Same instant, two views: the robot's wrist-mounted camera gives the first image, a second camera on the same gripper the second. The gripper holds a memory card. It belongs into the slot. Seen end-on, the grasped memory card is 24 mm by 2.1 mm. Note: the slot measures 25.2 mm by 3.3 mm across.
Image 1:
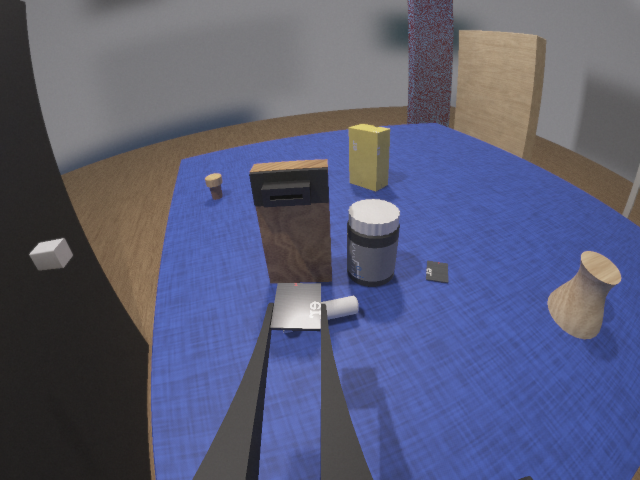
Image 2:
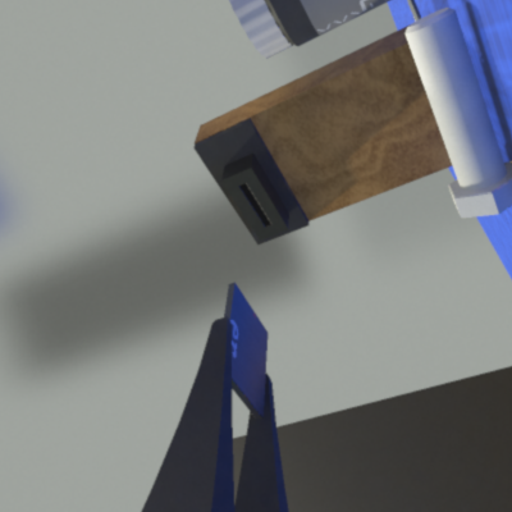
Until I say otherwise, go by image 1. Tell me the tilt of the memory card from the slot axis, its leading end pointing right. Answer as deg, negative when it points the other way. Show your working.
Leading end at (299, 284)
30 mm back along its center line: (295, 326)
If it were straight, that would be at (296, 326)
The difference has a component of 0.4 px left
At about 2.08 px/mm, that's 0.4 / 2.08 = 0.2 mm
Its back end leans asin(0.2 / 30) = 0° that way
Answer: 0

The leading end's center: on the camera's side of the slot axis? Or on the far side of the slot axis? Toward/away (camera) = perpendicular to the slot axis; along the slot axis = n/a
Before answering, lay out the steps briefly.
Image 1: leading end at (299, 284), slot at (286, 197)
Image 2: leading end at (249, 308), slot at (255, 205)
Let g be the gap along the axis, d the offset away from image 1's camera, and s the offset to the right in image 1
s ≈ 16.6 mm
In image 1 it looks 44.9 mm out along the axis: 0.45 g + 0.89 d - 0.07 s = 44.9
In image 2 it looks 32.2 mm out along the axis: 0.56 g - 0.3 d - 0.77 s = 32.2
Solving: g = 85.0 mm, d = 8.8 mm
Answer: far side

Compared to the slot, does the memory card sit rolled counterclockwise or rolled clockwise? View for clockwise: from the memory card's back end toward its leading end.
clockwise
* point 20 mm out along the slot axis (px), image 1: (283, 209)
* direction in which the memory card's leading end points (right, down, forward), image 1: [0.02, -0.58, 0.81]
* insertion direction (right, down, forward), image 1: [0.01, -0.58, 0.82]
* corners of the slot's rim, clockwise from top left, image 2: (239, 186), (245, 183), (271, 224), (265, 227)
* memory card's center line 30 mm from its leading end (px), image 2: (241, 388)
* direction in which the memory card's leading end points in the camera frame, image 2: [0.03, -0.62, 0.79]
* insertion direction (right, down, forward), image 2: [0.04, -0.61, 0.79]
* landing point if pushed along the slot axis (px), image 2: (264, 171)
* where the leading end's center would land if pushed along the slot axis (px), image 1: (305, 210)
